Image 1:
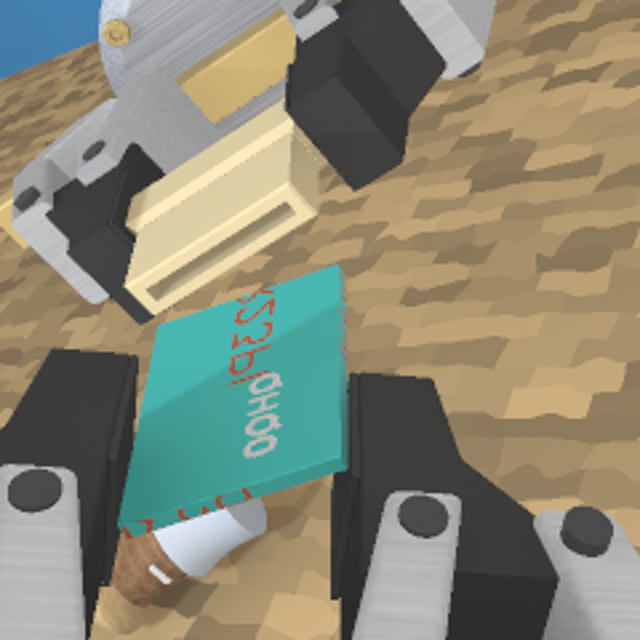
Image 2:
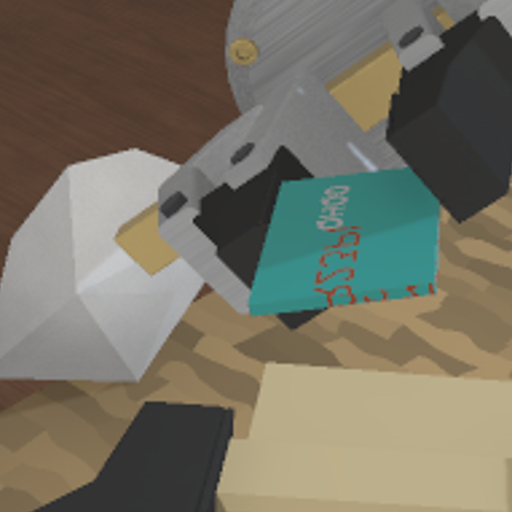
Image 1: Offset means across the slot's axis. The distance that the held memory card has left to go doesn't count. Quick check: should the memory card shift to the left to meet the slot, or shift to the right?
It should shift to the left.
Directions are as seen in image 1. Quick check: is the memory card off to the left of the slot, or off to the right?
It's off to the right.
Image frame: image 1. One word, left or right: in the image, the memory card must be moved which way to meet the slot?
left
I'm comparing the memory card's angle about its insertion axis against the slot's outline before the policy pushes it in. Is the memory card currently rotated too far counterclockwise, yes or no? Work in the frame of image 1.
No.
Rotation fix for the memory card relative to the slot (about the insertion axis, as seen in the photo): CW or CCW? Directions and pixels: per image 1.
CCW
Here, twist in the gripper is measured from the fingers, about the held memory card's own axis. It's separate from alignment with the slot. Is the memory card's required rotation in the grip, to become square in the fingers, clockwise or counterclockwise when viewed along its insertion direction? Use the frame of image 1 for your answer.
Clockwise
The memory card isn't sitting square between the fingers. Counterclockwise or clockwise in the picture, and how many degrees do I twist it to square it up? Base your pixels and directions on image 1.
Clockwise, 29°
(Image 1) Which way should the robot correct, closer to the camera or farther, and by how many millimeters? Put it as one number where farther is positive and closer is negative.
+5.4 mm
